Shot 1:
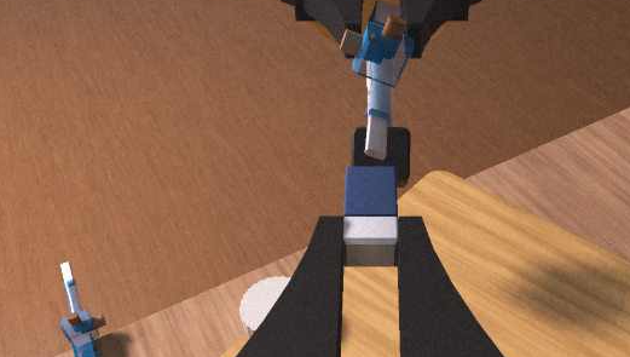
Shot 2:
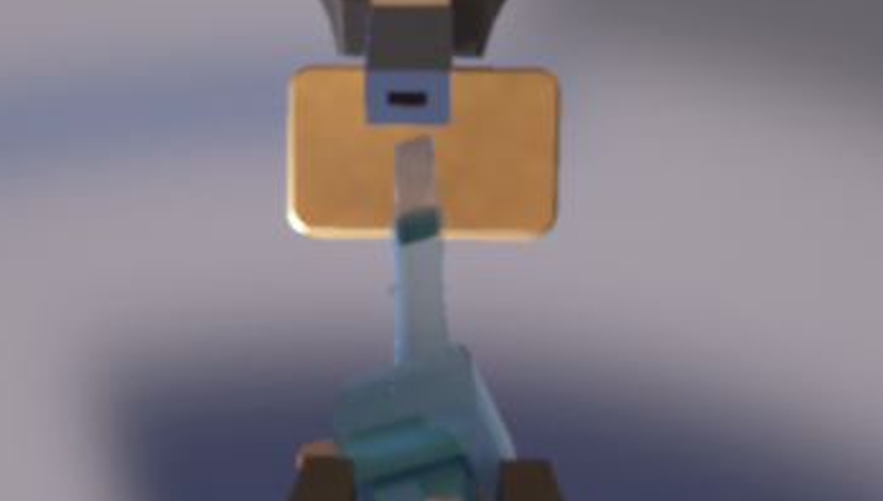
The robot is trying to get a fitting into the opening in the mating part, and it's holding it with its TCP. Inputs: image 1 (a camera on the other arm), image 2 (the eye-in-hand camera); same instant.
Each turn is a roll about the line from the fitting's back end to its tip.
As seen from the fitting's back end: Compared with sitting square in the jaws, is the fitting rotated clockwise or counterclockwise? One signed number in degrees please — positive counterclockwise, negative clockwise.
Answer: 21
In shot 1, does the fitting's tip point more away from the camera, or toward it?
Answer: Toward
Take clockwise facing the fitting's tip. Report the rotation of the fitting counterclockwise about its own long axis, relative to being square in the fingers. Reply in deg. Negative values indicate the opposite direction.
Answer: -21
